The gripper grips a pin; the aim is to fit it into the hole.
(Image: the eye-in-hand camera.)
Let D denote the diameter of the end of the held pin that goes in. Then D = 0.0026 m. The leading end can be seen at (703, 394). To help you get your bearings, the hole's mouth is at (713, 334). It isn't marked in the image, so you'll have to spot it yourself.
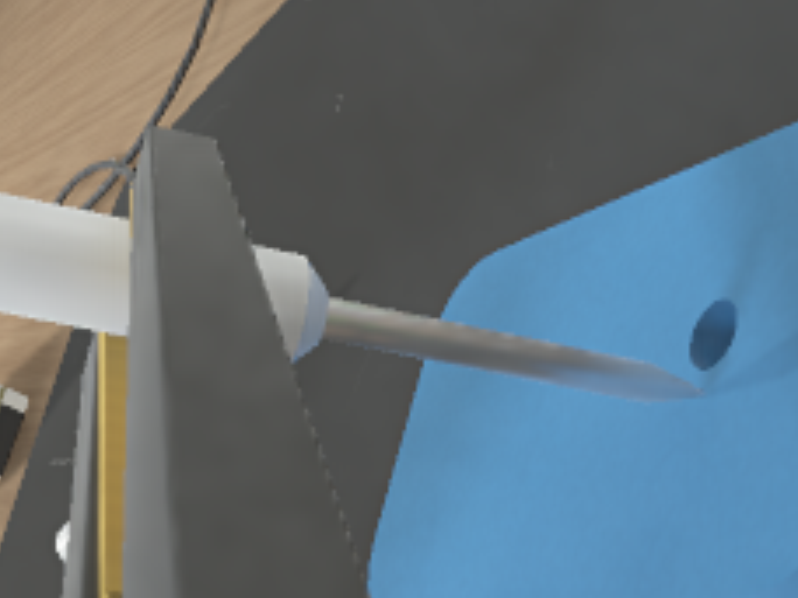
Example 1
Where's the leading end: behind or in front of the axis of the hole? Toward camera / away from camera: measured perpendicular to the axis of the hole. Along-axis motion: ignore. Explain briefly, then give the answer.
Leading end at (703, 394), hole at (713, 334)
Gap along the axis ≈ 0.2 mm
Pushed straight in, it lands at (706, 395)
Its miss has a component of 19.2 px toward the viewer
Scale that way ≈ 8.23 px/mm
Offset = 19.2 / 8.23 = 2.3 mm
Answer: In front
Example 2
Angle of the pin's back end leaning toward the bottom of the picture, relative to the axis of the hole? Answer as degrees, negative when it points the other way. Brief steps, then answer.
Leading end at (703, 394)
30 mm back along its center line: (255, 303)
If it were straight, that would be at (305, 188)
The difference has a component of 127.5 px toward the bottom of the picture
At about 16.37 px/mm, that's 127.5 / 16.37 = 7.8 mm
Its back end leans asin(7.8 / 30) = 15° that way, so its leading end points toward the top of the picture
Answer: +15
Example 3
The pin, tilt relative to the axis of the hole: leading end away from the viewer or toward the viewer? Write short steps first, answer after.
If it were straight, the pin would be seen about 60° from end-on
It's seen about 65° from end-on
Its back end leans 65 - 60 = 5° away from the viewer, so its leading end points toward the viewer
Answer: Toward
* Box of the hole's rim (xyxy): [689, 298, 737, 370]
